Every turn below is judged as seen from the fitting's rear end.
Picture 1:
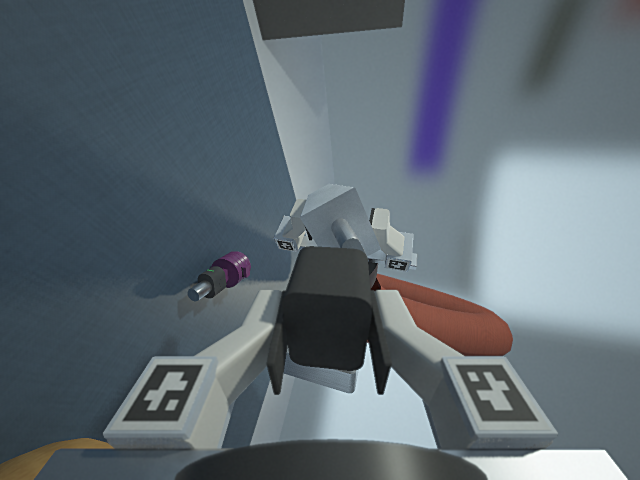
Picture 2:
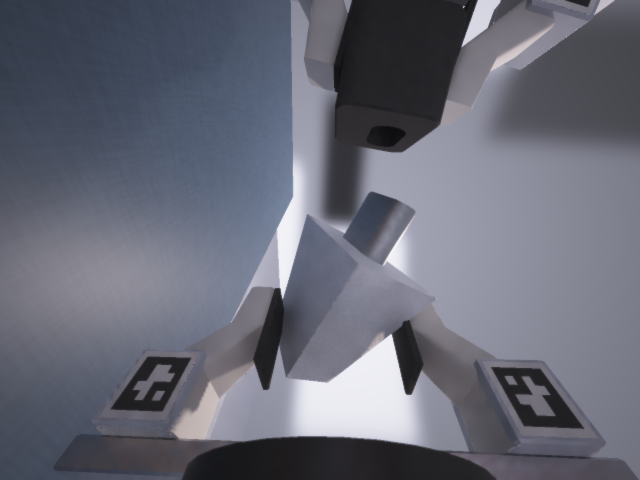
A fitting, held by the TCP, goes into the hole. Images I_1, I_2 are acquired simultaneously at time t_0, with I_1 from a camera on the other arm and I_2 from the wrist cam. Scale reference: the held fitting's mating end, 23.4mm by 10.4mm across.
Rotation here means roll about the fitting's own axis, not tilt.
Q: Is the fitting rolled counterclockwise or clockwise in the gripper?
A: Clockwise
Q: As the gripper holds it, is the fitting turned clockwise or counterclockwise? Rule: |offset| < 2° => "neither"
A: Clockwise
